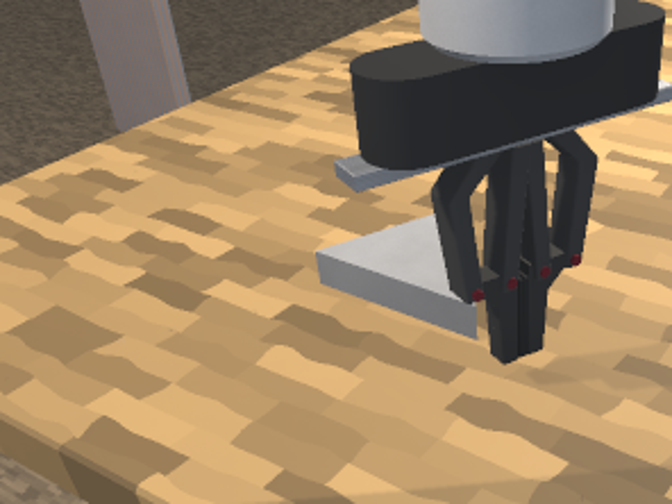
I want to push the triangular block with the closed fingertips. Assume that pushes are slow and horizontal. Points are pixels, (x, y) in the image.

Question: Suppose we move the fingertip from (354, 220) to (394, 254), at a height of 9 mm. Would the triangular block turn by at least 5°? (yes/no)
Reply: no
